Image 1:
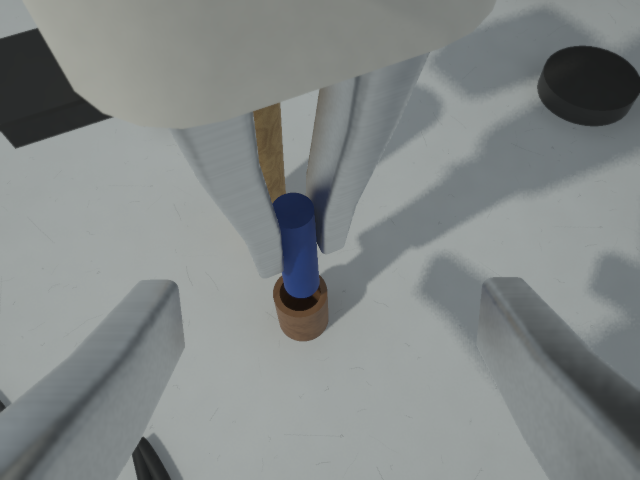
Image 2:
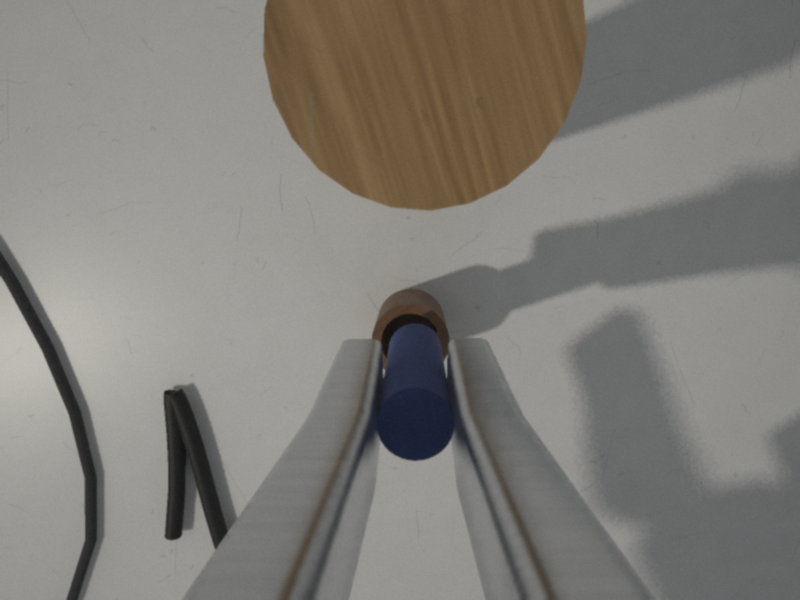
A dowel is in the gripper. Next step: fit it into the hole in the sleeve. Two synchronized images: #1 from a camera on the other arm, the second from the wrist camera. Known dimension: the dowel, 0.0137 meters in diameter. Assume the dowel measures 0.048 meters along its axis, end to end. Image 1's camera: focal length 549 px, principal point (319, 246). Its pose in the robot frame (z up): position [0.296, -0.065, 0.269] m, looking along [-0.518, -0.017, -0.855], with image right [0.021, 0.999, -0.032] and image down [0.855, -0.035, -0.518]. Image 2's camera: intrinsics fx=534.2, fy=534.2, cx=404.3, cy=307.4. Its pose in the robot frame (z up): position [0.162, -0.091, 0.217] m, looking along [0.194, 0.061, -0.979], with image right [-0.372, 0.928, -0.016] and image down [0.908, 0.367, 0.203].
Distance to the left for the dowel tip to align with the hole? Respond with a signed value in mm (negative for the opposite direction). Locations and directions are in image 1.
+1

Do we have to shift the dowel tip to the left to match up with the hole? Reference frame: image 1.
Yes

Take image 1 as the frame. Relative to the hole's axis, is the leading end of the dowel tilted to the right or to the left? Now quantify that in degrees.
0 degrees
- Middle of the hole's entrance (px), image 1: (300, 292)
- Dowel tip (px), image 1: (301, 282)
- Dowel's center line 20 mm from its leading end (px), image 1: (298, 255)
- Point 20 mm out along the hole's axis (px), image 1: (296, 267)
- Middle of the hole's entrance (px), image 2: (410, 342)
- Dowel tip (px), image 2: (415, 348)
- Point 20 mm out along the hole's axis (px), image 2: (410, 364)
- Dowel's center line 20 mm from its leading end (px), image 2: (415, 373)
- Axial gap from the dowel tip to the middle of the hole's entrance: 7 mm
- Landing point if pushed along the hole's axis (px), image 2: (415, 341)
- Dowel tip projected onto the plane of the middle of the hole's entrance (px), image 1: (302, 290)

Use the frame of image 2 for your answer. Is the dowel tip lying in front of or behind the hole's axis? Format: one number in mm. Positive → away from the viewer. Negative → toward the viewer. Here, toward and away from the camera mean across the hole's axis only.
0
